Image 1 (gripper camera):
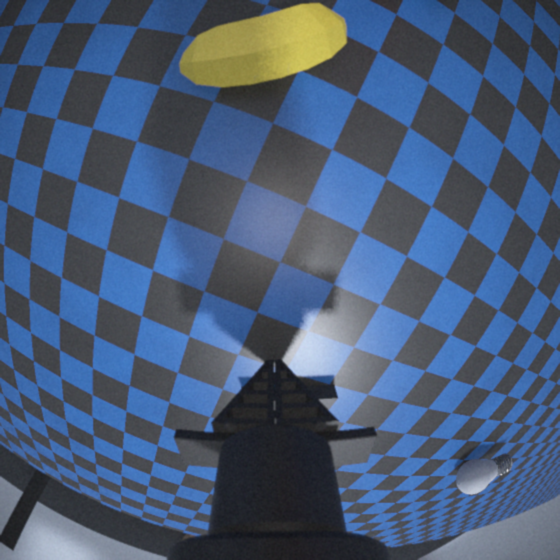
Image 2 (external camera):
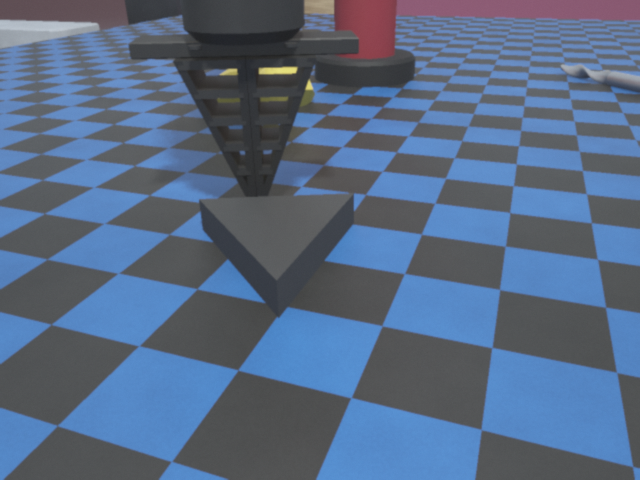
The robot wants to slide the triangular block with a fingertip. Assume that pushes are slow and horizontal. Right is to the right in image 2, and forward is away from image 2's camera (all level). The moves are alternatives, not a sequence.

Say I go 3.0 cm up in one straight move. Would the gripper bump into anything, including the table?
No

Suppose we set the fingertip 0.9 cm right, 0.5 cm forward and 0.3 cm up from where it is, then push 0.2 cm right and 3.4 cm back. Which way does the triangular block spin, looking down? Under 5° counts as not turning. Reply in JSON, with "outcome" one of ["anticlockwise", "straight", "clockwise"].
{"outcome": "straight"}

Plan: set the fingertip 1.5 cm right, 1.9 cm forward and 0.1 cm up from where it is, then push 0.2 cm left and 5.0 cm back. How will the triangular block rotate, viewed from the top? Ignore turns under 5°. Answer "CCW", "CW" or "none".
none

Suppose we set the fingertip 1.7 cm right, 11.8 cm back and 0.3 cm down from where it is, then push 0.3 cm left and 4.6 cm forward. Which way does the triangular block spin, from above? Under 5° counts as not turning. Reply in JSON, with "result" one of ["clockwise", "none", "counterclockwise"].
{"result": "none"}

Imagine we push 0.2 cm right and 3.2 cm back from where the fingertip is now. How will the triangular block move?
It slides, and turns counterclockwise by about 5° (seen from above).

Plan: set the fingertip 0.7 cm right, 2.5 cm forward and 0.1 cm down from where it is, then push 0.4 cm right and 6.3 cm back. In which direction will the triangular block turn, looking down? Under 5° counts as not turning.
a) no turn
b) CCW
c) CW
a

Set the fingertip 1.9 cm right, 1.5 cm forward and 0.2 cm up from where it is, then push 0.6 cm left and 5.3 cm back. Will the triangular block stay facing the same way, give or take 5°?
Yes

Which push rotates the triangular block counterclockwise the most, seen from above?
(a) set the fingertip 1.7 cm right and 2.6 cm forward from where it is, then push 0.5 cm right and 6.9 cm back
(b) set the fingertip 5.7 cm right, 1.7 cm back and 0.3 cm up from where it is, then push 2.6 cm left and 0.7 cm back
(b)

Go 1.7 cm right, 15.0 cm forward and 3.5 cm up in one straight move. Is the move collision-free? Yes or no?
Yes
